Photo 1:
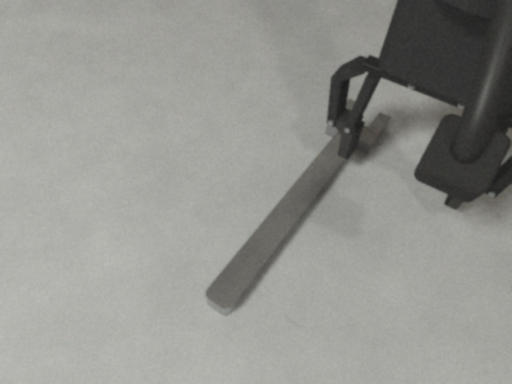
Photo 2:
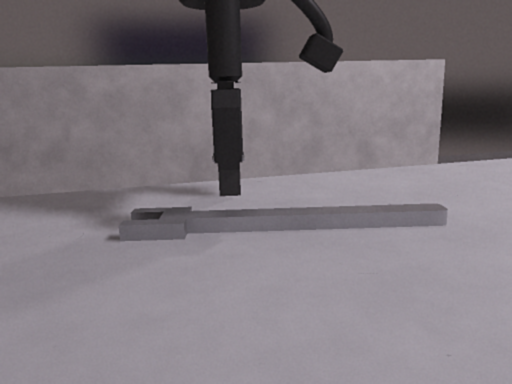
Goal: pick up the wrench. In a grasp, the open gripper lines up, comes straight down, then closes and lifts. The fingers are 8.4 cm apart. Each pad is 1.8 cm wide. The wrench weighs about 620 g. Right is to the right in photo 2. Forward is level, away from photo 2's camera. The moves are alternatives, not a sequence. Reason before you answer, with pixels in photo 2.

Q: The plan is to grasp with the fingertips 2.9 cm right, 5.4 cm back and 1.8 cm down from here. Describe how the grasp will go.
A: Open fingertips: [260, 203] and [267, 234]
Their height above the table: 0.7 cm
Way in: clear.
The fingers overlap it by 0.5 cm from their tips.
Width at the pads: 2.1 cm
Once gripped, the pads press on it head-on.
Weight: about 620 g
Center of mass: [271, 219], 0.7 cm horizontally from the middle of where it's gripped
The pads can hold that.
Answer: It's held firmly, and lifts cleanly.

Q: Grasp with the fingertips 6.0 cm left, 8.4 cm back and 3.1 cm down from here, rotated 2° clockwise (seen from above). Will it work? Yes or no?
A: Open fingertips: [158, 230] and [134, 271]
Their height above the table: -0.6 cm
Way in: a finger hits the wrench at [165, 209].
Answer: No

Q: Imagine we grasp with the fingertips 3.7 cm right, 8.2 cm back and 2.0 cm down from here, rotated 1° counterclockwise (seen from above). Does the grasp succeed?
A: Open fingertips: [268, 214] and [281, 251]
Their height above the table: 0.5 cm
Way in: clear.
The fingers overlap it by 0.8 cm from their tips.
Width at the pads: 2.1 cm
Once gripped, the pads press on it head-on.
Weight: about 620 g
Center of mass: [271, 219], 0.1 cm horizontally from the middle of where it's gripped
The pads can hold that.
Answer: Yes.

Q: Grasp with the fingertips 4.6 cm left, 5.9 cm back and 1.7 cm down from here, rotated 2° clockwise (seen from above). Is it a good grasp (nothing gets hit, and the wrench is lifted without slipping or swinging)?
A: Open fingertips: [178, 206] and [161, 238]
Their height above the table: 0.8 cm
Way in: clear.
The fingers overlap it by 0.5 cm from their tips.
Width at the pads: 4.6 cm
Once gripped, the pads press on it head-on.
Weight: about 620 g
Center of mass: [271, 219], 8.2 cm horizontally from the middle of where it's gripped
That's more twist than the pads can resist.
Answer: No

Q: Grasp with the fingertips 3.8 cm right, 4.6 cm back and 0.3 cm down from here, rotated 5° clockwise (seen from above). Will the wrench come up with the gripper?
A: Open fingertips: [273, 210] and [273, 185]
Their height above the table: 2.2 cm
Way in: clear.
Between the pads: nothing. They close 0.9 cm short of it.
Answer: No

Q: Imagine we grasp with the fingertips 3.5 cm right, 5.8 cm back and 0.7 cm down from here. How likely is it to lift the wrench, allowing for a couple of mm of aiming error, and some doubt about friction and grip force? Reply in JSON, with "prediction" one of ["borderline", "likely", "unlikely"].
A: Open fingertips: [267, 192] and [275, 220]
Their height above the table: 1.9 cm
Way in: clear.
Between the pads: nothing. They close 0.6 cm short of it.
Answer: {"prediction": "unlikely"}
